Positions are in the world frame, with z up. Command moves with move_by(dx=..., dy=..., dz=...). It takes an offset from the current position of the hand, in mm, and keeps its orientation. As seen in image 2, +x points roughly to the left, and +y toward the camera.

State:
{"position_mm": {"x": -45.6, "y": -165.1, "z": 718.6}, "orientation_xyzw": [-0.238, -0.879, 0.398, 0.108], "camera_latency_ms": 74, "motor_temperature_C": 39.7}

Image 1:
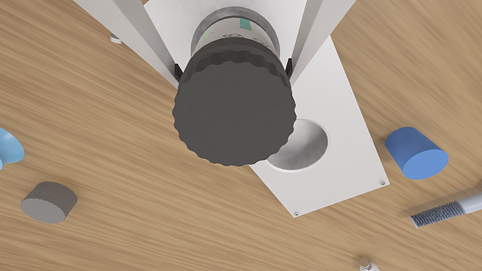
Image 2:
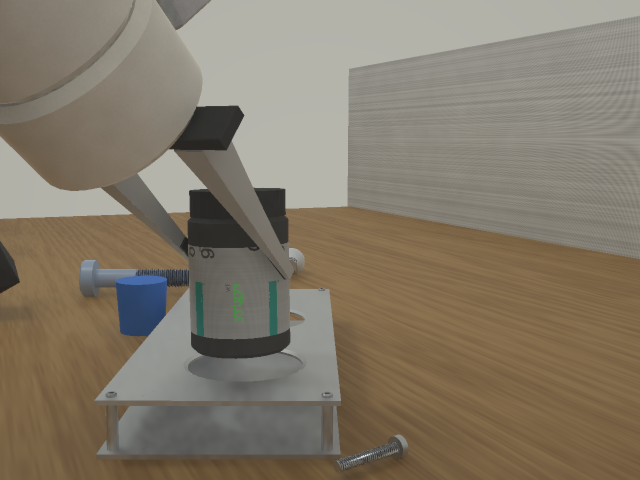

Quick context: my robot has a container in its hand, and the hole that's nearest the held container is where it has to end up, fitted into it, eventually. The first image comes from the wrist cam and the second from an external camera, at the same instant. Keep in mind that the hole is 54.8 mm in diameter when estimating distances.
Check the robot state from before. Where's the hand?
{"x": -45.6, "y": -165.1, "z": 718.6}

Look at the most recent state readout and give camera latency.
74 ms
